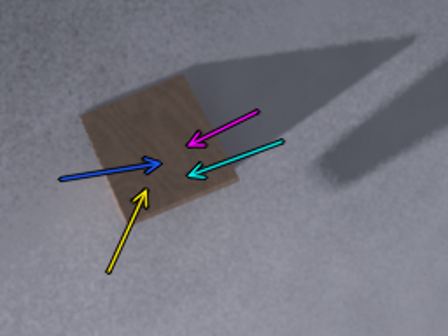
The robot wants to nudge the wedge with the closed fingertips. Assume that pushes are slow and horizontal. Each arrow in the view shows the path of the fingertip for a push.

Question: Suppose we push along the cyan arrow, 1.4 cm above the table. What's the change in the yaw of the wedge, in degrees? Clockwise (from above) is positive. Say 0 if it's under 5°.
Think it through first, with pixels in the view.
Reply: The push goes from (282, 141) to (189, 175).
In the view, it goes mostly left.
The center of mass is at (161, 162).
The push's line passes below the center of mass.
Pushing left, below the center of mass, turns it clockwise.
Answer: 11
